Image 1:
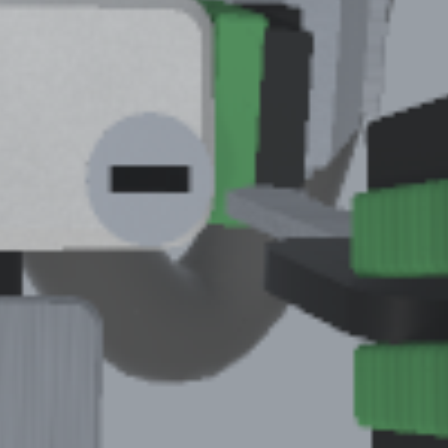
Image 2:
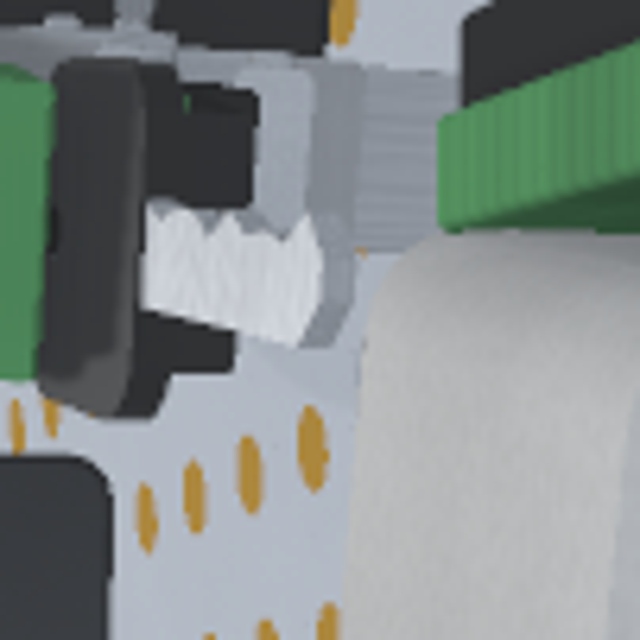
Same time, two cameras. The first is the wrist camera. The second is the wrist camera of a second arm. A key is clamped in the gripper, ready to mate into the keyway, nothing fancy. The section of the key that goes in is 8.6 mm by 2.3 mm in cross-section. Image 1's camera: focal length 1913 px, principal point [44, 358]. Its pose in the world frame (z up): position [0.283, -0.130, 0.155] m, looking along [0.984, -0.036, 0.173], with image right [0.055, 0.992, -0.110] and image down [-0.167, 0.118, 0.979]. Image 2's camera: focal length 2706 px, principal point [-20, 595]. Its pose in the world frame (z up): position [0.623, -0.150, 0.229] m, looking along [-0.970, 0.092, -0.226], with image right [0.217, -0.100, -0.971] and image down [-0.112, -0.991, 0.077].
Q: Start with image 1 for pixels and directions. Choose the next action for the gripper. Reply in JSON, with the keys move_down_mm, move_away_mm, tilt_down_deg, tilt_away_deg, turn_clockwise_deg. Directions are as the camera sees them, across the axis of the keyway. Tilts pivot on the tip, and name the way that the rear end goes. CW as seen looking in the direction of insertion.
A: {"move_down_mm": -1.6, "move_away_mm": -3.1, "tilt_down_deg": -7, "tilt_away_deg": 1, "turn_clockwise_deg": 0}
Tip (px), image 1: [257, 198]
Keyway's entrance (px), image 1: [149, 179]
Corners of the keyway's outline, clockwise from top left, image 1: [109, 166], [189, 166], [189, 192], [109, 192]
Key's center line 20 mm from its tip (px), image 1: [335, 230]
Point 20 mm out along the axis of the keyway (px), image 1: [212, 181]
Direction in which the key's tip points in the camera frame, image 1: [-0.24, -0.22, 0.95]
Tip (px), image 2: [338, 281]
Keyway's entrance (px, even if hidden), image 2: [489, 383]
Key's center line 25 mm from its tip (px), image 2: [199, 254]
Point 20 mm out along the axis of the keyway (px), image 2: [381, 340]
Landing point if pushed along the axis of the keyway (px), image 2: [464, 323]
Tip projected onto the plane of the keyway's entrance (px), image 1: [176, 194]
